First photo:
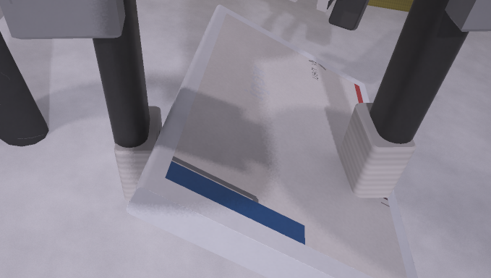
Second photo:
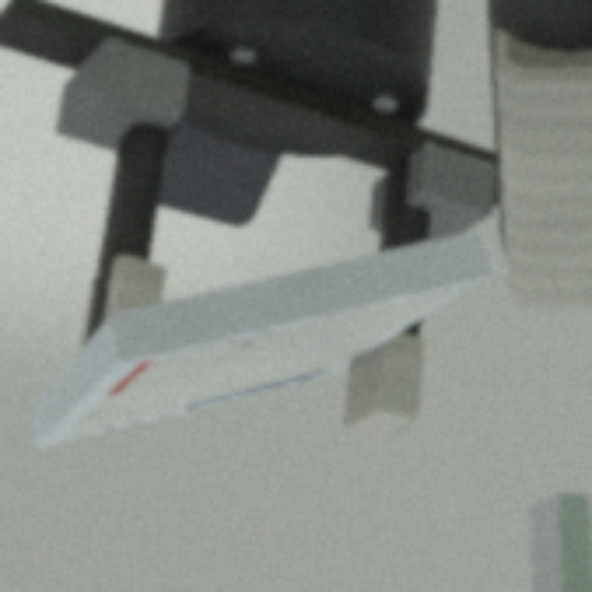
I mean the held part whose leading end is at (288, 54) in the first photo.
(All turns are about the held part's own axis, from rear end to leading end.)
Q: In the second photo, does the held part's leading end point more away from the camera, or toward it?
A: toward
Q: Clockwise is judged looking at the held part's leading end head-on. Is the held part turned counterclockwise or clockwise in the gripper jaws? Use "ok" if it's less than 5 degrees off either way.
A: counterclockwise
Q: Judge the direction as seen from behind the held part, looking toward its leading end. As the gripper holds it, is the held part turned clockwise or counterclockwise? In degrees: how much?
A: clockwise, 26 degrees
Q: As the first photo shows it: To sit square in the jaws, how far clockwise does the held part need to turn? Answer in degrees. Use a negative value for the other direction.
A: -26
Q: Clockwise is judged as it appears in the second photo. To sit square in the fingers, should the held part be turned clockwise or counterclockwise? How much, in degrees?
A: clockwise, 26 degrees
